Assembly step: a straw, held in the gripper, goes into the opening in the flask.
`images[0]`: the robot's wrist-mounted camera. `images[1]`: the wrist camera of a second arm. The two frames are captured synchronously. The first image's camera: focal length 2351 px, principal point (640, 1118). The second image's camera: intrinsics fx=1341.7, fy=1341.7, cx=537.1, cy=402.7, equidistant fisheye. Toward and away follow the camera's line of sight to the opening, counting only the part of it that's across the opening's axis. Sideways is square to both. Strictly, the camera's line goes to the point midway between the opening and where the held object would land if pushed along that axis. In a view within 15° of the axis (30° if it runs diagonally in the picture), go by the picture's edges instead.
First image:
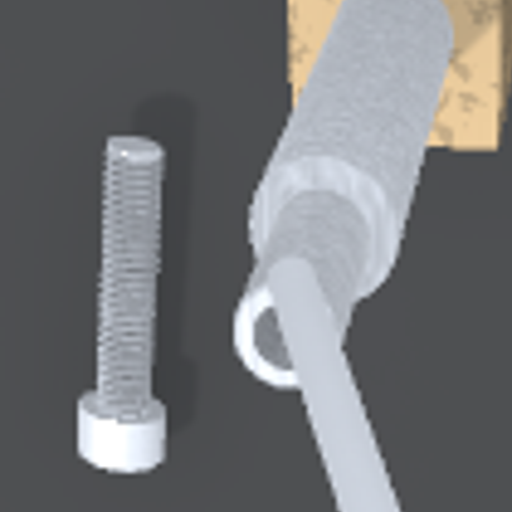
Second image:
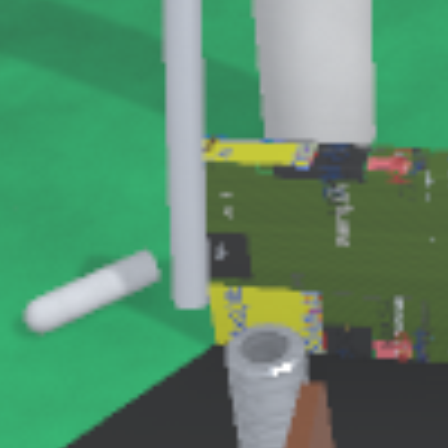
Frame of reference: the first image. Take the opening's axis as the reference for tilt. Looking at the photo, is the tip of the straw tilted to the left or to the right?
To the left.
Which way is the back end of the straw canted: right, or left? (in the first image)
It's canted right.
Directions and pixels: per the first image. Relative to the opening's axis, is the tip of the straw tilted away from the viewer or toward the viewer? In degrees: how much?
1° toward
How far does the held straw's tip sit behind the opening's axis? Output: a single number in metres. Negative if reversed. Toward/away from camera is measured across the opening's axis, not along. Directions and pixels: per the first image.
-0.0088
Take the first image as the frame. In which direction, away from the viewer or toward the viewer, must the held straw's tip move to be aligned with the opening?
away
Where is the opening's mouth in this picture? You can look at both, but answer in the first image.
(286, 337)
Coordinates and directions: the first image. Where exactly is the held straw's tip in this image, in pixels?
(291, 280)
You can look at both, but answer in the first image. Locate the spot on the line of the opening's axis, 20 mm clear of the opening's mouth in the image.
(260, 411)
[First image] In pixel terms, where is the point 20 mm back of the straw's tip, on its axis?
(325, 382)
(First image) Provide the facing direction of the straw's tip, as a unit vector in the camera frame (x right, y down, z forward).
[-0.26, -0.70, 0.67]
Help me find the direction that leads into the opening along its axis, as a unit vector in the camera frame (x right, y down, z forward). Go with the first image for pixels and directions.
[0.01, -0.61, 0.79]
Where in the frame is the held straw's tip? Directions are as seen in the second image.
(191, 302)
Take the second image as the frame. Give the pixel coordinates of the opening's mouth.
(264, 347)
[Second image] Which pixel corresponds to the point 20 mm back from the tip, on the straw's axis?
(185, 155)
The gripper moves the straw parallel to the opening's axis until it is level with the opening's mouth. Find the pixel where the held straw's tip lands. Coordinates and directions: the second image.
(199, 353)
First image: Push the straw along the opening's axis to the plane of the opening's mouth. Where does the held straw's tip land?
(302, 251)
